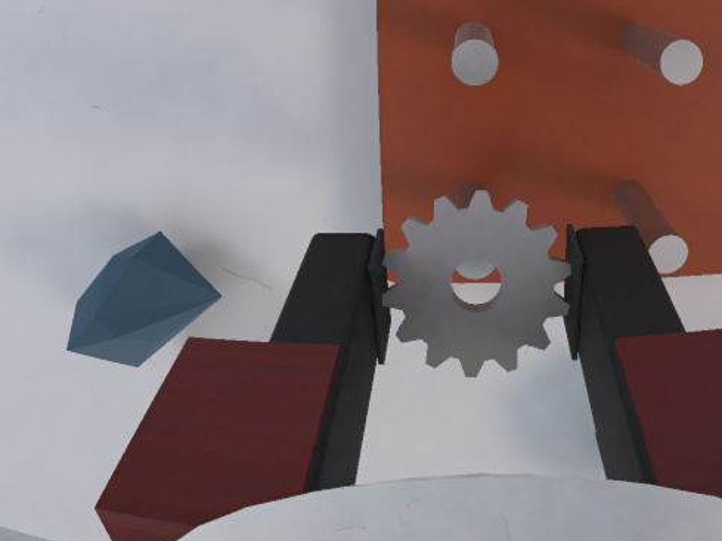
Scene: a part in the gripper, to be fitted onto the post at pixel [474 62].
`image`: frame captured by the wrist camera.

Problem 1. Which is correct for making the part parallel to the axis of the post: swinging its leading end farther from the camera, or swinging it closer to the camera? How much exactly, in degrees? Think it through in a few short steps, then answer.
Leading end at [476, 279]
10 mm back along its center line: [476, 287]
If it were straight, that would be at [476, 304]
The difference has a component of 15.7 px closer to the camera
At about 5.05 px/mm, that's 15.7 / 5.05 = 3.1 mm
Its rear end leans asin(3.1 / 10) = 18° that way, so its leading end points farther from the camera
Answer: Closer, 18°
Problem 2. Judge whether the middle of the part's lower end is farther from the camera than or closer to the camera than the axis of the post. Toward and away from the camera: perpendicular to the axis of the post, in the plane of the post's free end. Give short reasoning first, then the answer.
Leading end at [476, 279], post at [474, 62]
Gap along the axis ≈ 16.2 mm
Pushed straight on, it lands at [475, 245]
Its miss has a component of 183.3 px farther from the camera
Scale that way ≈ 4.79 px/mm
Offset = 183.3 / 4.79 = 38.3 mm
Answer: Farther
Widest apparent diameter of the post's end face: 47 px
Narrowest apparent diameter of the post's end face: 46 px
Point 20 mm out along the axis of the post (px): [475, 80]
